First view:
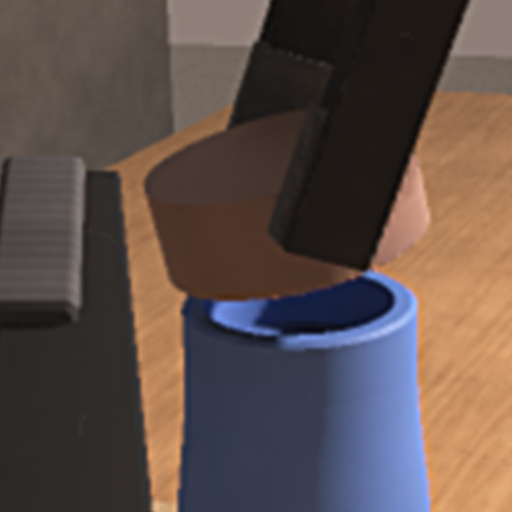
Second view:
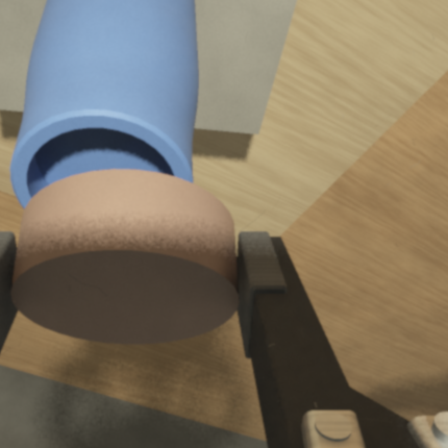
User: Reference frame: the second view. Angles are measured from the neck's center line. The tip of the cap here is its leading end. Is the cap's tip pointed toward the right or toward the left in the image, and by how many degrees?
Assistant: Toward the left, 2°
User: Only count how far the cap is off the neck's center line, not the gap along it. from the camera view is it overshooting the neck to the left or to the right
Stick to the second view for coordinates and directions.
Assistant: to the right
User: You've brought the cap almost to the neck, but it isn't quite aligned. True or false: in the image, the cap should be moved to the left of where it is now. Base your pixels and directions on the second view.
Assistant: True
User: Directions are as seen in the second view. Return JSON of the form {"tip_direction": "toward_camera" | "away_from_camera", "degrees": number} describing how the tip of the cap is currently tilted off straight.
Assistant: {"tip_direction": "toward_camera", "degrees": 12}
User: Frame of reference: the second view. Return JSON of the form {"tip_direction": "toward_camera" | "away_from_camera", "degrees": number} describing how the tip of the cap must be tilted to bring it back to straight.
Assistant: {"tip_direction": "away_from_camera", "degrees": 12}
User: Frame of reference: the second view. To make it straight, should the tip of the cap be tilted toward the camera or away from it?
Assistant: The tip should be tilted 12° away from the camera.
